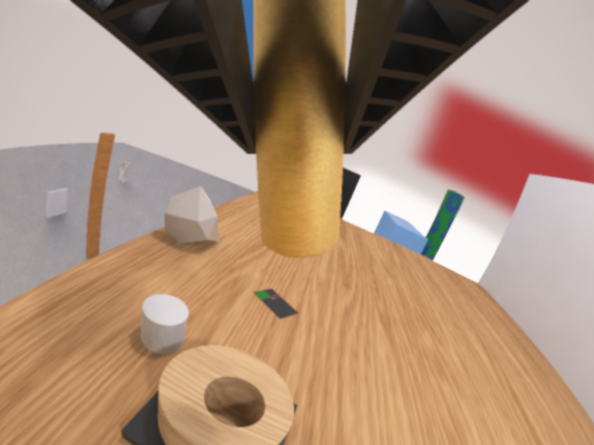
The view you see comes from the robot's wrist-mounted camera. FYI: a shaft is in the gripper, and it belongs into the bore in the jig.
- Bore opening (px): (235,400)
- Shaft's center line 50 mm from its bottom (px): (299,89)
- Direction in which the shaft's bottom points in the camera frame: [0.00, 0.87, 0.49]
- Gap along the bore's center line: 88.9 mm
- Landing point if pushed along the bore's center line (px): (236,394)
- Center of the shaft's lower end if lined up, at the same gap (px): (299,245)
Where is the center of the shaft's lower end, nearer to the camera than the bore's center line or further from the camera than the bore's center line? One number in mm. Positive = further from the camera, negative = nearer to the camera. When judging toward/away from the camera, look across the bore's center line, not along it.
4.3
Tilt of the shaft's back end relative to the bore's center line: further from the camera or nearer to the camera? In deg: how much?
Nearer, 12°
